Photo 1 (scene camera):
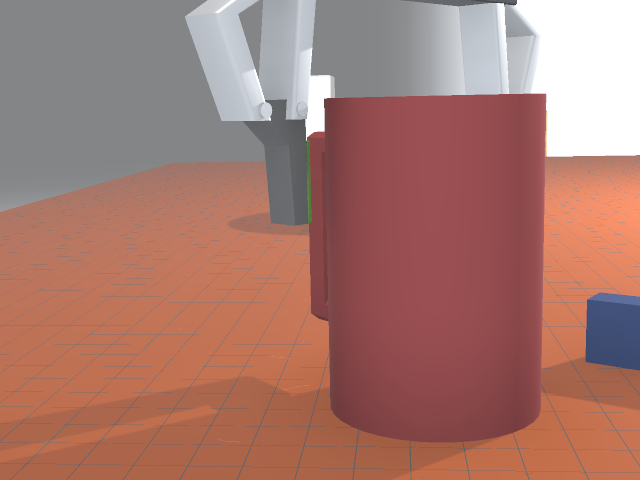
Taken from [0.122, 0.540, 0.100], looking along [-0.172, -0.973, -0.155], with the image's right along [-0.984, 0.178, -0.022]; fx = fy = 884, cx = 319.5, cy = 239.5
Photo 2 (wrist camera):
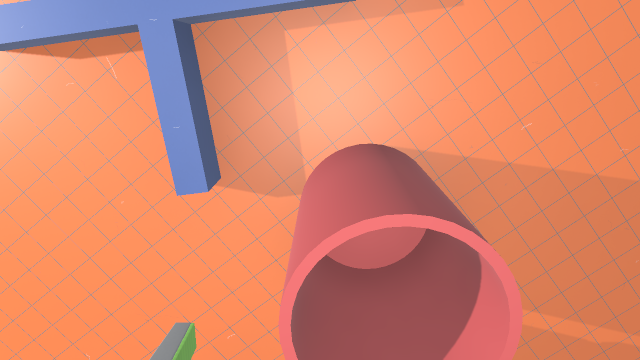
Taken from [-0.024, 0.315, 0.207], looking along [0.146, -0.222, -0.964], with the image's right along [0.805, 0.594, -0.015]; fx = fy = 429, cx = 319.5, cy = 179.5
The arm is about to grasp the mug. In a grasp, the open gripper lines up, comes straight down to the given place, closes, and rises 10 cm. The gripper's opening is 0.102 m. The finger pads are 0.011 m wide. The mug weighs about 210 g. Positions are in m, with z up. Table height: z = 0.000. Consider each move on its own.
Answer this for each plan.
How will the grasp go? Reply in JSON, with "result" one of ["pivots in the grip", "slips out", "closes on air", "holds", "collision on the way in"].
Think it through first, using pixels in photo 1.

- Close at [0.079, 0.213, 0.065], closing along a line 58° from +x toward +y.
Open fingertips: [211, 214] and [328, 184]
Their height above the table: 0.065 m
Way in: clear.
Between the pads: nothing. They close 0.005 m to the side of it.
Answer: {"result": "closes on air"}

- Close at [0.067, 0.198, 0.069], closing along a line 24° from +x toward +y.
Open fingertips: [185, 191] and [405, 173]
Their height above the table: 0.069 m
Way in: clear.
Between the pads: nothing. They close 0.009 m to the side of it.
Answer: {"result": "closes on air"}
